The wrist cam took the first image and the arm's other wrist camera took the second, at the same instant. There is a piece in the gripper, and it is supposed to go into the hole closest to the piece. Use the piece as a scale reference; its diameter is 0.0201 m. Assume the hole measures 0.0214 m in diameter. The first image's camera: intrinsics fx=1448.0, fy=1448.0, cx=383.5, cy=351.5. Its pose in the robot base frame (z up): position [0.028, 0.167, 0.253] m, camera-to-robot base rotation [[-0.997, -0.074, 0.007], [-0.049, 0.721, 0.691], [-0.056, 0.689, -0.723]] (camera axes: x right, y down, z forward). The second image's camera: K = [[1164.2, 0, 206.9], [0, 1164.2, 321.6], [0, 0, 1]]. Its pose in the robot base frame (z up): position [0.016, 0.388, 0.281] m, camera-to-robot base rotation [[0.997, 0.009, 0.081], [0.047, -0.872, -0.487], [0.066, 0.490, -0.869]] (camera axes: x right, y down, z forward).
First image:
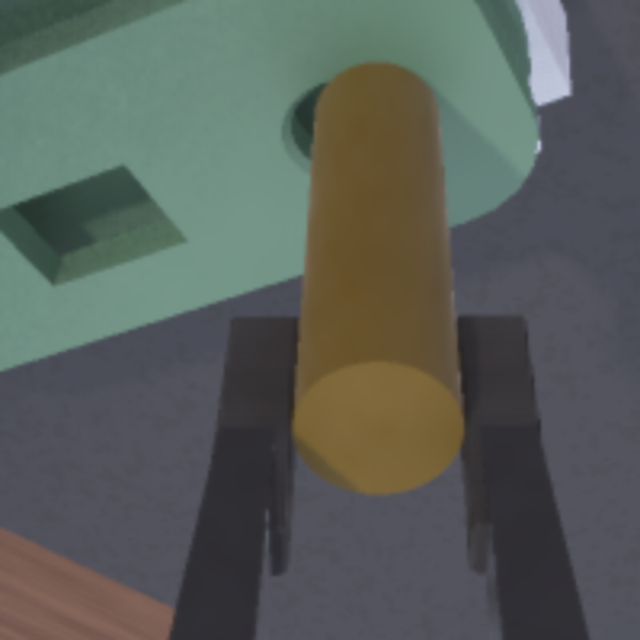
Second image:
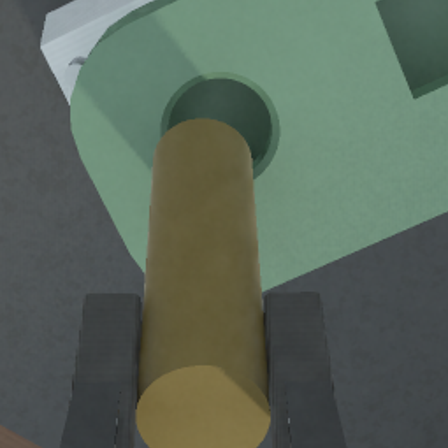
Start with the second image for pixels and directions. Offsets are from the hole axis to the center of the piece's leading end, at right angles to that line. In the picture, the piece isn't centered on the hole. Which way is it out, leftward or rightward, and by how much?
Leftward, 3.6 mm

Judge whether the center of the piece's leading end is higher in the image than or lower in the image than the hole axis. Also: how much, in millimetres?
Lower, 5.8 mm

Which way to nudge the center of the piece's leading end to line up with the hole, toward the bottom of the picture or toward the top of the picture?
Up

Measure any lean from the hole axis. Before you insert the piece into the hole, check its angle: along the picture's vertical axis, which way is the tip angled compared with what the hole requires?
Up
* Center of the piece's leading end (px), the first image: x=377, y=119
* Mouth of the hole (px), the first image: x=355, y=134
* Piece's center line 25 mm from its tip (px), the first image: x=377, y=199
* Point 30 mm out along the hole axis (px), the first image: x=354, y=270
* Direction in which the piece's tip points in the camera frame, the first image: [0.00, -0.60, 0.80]
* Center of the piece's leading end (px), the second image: x=202, y=163
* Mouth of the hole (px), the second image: x=220, y=132
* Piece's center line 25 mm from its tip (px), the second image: x=202, y=228
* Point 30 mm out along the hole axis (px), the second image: x=222, y=168
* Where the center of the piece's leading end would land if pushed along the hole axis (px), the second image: x=202, y=160
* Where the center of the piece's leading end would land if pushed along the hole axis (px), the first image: x=377, y=108

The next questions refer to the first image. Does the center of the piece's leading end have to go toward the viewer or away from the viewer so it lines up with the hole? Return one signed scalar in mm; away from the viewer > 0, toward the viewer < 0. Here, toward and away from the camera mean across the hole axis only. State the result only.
5.8

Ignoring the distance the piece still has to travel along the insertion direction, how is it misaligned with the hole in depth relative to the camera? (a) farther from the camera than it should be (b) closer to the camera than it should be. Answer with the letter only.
b

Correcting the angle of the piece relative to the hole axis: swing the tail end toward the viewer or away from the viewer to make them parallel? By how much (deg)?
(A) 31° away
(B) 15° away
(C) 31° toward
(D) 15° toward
B

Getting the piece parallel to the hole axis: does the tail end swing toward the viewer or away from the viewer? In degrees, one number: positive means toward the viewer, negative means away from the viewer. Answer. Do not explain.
-15
